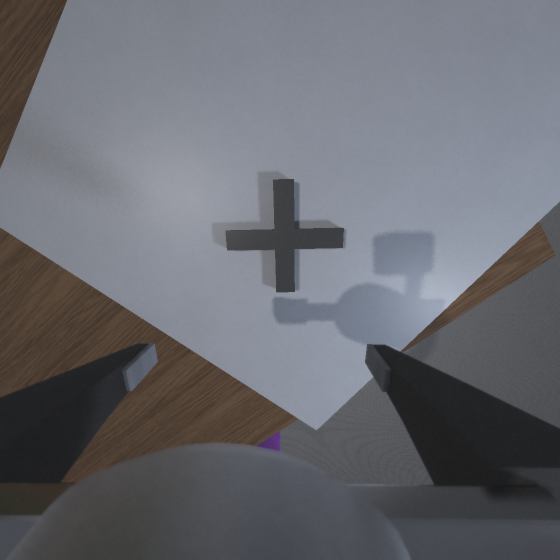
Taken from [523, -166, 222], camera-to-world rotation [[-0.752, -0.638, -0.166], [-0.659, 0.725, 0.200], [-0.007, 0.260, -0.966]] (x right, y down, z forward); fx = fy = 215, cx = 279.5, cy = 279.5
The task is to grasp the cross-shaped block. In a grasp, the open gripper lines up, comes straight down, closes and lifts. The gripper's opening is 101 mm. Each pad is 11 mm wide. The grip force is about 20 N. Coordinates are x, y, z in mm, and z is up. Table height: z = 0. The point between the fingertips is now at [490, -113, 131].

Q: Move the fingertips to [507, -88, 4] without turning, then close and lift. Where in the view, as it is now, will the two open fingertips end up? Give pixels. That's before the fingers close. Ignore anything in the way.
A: [196, 289] and [291, 289]

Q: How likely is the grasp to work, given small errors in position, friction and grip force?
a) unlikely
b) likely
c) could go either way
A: a

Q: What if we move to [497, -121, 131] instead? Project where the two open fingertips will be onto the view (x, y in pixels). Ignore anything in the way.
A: [152, 332] and [366, 333]

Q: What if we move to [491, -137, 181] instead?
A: [85, 407] and [521, 409]
